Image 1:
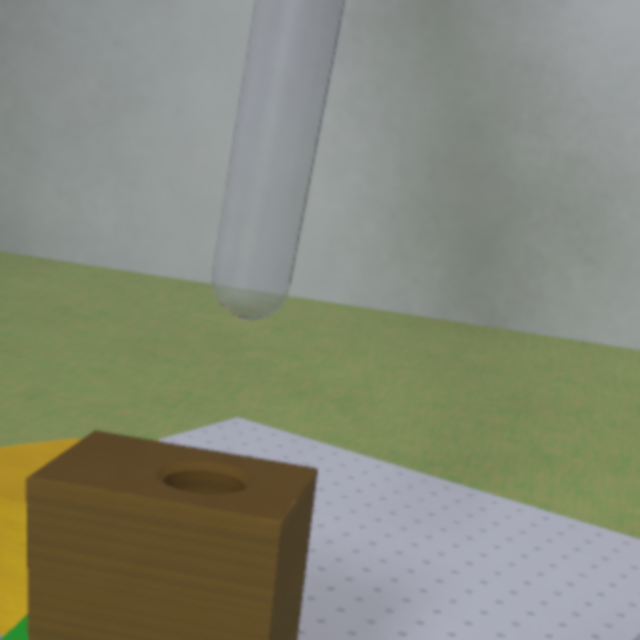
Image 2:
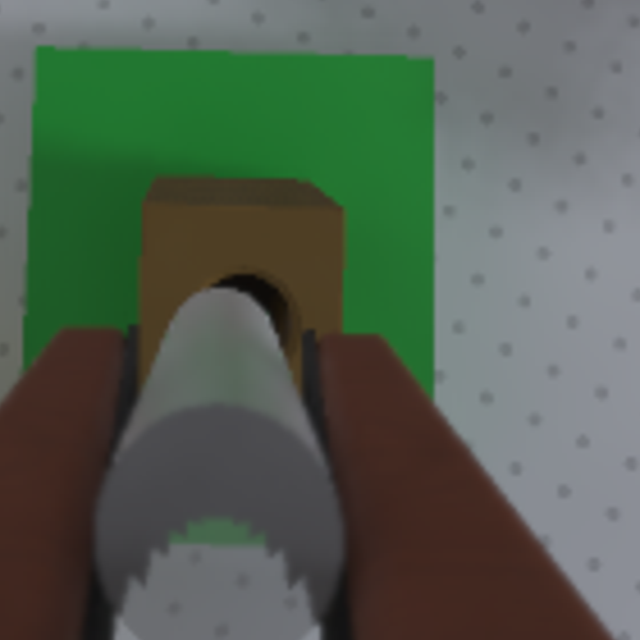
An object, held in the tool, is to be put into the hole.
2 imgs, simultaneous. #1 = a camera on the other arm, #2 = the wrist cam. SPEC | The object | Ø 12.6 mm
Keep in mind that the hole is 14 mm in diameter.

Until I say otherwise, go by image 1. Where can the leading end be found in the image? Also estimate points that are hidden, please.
(244, 317)
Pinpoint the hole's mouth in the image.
(204, 476)
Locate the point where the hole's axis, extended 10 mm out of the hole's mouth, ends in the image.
(208, 418)
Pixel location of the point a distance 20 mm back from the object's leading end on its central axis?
(267, 183)
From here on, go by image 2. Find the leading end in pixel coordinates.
(221, 338)
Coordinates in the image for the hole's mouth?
(243, 325)
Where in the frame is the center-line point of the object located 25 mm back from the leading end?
(220, 369)
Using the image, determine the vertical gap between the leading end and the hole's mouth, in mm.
26
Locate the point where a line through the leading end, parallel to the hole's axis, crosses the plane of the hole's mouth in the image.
(217, 298)
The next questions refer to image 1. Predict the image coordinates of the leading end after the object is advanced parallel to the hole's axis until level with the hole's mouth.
(231, 473)
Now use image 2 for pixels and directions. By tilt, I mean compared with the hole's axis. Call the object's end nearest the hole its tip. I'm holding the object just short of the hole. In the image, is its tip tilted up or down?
Down
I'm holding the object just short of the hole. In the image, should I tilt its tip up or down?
Up
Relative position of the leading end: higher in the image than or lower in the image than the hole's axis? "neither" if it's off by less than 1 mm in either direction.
Higher
